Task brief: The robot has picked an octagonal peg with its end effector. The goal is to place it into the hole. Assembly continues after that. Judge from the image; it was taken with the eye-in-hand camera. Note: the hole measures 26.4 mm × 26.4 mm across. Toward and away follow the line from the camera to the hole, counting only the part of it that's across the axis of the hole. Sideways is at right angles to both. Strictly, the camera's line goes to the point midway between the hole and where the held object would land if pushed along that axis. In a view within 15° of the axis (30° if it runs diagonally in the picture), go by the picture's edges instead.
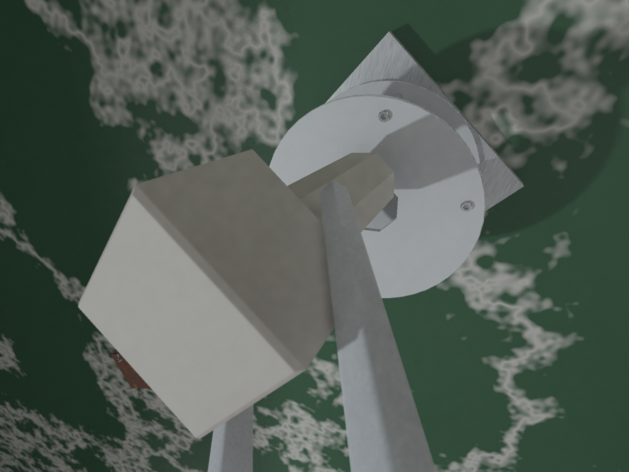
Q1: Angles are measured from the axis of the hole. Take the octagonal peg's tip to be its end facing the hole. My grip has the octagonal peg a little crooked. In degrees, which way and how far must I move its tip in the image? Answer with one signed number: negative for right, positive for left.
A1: 9°
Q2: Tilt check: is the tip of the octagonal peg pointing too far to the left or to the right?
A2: right
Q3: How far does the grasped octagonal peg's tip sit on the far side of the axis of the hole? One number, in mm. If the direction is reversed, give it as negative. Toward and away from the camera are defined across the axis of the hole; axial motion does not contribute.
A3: -15.5
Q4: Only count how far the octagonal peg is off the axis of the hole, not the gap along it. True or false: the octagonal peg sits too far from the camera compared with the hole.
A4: False
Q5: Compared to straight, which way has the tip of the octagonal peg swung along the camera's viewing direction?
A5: Away from the camera
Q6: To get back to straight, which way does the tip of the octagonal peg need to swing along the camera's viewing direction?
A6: Toward the camera
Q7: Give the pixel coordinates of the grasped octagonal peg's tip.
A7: (364, 182)
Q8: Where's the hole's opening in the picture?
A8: (369, 205)
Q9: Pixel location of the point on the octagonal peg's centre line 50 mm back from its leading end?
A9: (312, 223)
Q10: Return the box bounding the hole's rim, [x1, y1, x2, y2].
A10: [341, 178, 397, 231]
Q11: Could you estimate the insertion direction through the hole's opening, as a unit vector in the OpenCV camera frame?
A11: [0.32, -0.47, 0.82]
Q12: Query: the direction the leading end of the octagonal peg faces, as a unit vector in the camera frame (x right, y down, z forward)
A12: [0.43, -0.37, 0.82]
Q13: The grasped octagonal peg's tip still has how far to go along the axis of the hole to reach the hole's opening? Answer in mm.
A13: 14.1 mm
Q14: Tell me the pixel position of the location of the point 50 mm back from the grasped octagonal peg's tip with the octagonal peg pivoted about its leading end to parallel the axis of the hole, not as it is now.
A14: (330, 240)
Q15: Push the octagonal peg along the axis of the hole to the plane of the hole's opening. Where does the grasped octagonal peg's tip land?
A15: (370, 171)
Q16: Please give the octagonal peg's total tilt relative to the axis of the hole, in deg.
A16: 9 deg
